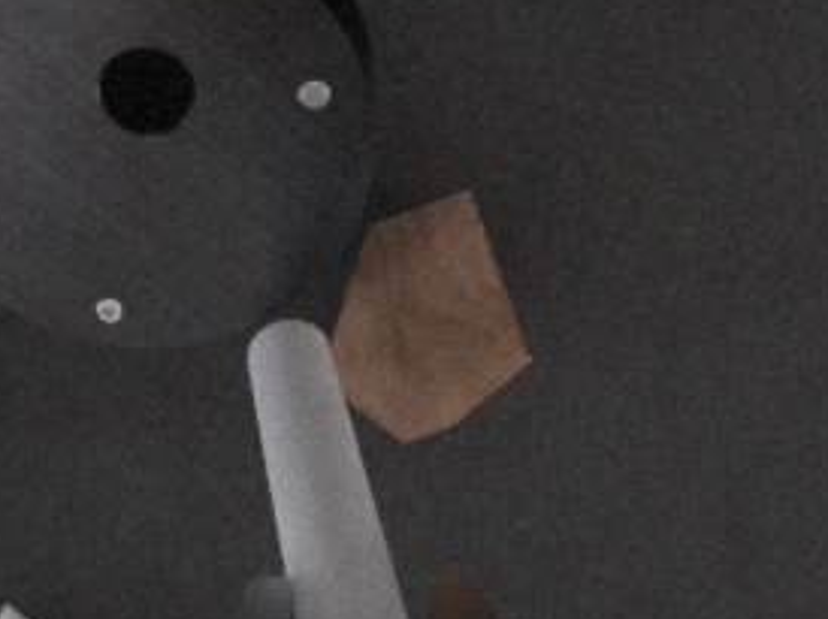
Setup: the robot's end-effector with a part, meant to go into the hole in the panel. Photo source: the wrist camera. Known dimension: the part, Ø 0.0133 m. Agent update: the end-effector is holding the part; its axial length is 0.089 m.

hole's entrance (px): (145, 93)
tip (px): (288, 355)
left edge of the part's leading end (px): (248, 350)
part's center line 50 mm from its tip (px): (333, 549)
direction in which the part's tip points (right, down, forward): [-0.17, -0.64, 0.75]
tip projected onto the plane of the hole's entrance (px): (289, 348)

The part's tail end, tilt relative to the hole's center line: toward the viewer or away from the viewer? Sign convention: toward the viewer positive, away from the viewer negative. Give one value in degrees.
6

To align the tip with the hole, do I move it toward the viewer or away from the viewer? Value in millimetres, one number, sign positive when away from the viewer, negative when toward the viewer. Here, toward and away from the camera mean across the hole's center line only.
-39.3

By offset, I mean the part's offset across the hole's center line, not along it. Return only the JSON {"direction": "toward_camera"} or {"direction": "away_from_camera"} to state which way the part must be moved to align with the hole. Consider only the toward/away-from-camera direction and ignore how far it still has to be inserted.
{"direction": "toward_camera"}

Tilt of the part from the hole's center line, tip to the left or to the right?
left
